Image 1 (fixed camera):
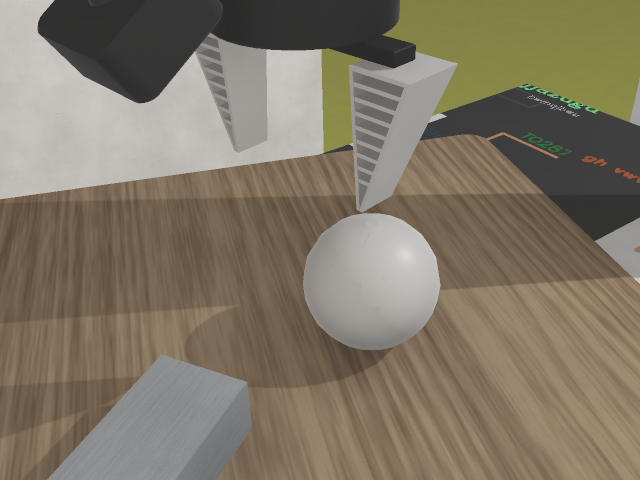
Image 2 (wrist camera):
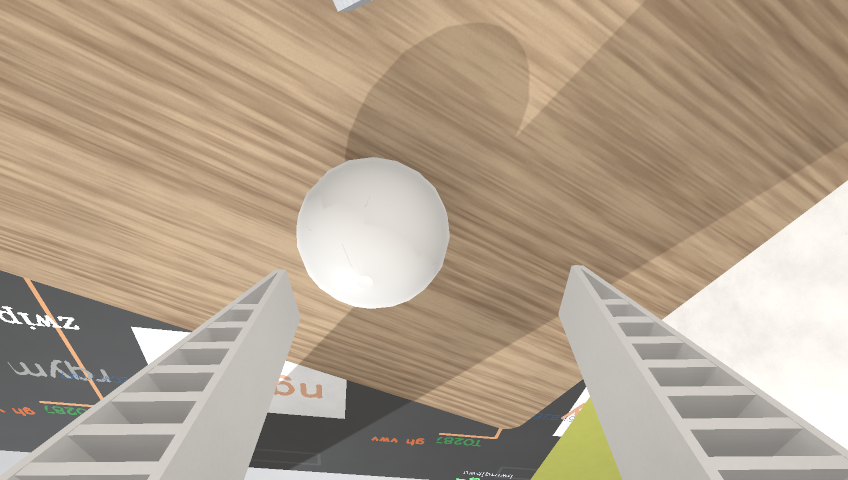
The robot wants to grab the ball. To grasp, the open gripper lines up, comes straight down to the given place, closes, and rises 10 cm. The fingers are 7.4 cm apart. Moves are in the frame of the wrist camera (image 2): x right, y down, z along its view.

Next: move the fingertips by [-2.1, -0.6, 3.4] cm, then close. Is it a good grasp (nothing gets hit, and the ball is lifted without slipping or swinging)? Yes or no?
No

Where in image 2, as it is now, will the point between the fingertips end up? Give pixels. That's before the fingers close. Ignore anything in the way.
[369, 262]

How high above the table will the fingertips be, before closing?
5.7 cm

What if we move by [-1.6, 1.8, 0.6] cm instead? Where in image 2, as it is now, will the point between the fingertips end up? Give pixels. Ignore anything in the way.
[374, 351]

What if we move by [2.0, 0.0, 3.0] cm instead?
[483, 280]

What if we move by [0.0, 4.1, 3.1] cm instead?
[427, 392]

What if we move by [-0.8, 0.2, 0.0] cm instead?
[398, 301]
